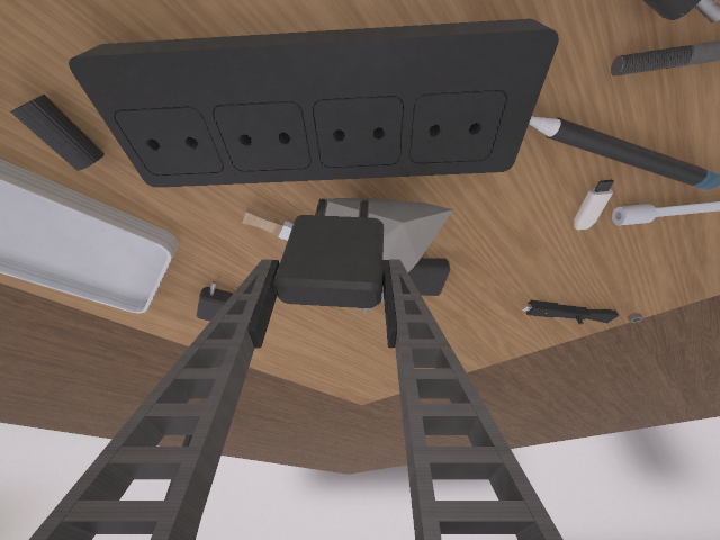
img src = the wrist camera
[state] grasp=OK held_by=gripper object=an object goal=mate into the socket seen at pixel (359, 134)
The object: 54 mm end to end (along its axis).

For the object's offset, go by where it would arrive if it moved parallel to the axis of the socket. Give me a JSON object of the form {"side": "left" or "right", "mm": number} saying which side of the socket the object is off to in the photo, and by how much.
{"side": "left", "mm": 6.4}

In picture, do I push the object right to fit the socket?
Yes

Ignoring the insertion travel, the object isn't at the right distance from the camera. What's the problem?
It's too far from the camera.

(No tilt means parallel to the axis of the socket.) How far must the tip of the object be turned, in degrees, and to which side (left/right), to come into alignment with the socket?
4.5 degrees, left

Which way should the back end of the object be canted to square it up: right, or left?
It should be canted right.

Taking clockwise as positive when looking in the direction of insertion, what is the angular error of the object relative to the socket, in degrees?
2.6°

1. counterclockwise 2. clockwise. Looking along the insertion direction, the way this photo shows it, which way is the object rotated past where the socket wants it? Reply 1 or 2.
2
